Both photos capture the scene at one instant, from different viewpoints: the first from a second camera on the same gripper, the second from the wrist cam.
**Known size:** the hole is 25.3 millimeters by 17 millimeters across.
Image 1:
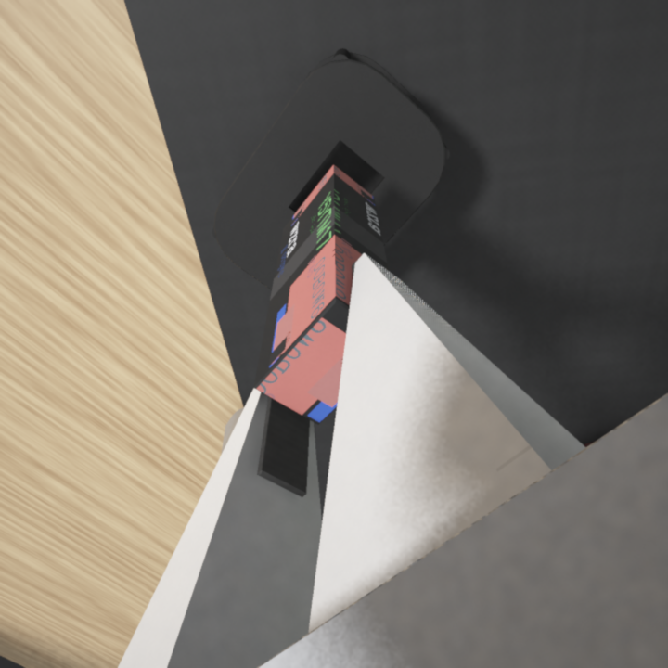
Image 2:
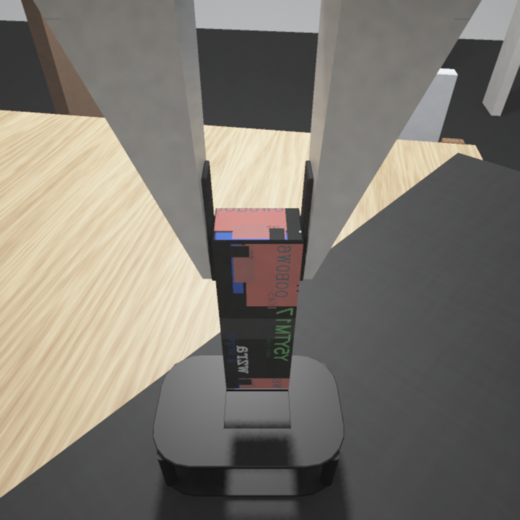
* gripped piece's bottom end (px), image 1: (327, 212)
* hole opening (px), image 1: (335, 192)
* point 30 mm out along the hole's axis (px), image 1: (331, 228)
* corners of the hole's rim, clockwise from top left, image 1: (340, 139), (385, 177), (331, 240), (288, 207)
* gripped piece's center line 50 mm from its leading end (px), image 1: (326, 311)
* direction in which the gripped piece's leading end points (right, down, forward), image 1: [0.00, -0.57, 0.82]
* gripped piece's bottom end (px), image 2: (257, 372)
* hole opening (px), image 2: (257, 408)
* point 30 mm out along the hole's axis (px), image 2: (257, 360)
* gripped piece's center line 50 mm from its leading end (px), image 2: (257, 273)
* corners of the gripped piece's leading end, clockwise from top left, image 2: (228, 356), (286, 356), (288, 389), (226, 389)
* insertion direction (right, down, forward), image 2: [0.00, 0.77, 0.64]
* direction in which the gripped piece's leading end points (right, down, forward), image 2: [0.00, 0.73, 0.69]
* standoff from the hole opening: 21.2 mm
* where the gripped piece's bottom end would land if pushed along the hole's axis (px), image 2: (257, 404)
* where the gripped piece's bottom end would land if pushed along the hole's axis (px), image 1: (331, 189)

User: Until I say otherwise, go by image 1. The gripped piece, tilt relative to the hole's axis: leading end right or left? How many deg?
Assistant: left, 3°

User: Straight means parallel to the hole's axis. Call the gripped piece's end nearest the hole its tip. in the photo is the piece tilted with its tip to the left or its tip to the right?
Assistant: left

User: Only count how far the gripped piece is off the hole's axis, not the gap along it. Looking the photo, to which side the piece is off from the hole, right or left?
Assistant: Left

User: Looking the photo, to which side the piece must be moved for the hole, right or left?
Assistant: Right

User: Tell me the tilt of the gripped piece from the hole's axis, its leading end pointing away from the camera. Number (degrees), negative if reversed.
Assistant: -2

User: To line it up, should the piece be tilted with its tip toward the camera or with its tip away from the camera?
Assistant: Tilt it 2° with its tip away from the camera.

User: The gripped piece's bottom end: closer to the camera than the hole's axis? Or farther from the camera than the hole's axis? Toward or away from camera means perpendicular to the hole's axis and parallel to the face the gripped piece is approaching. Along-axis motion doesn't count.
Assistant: closer

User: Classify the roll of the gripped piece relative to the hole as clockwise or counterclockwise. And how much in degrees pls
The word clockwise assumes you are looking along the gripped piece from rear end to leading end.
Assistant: 0°

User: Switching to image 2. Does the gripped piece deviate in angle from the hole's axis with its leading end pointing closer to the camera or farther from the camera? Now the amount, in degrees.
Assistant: farther, 3°

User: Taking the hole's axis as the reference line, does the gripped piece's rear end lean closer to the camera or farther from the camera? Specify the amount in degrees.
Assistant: closer, 3°
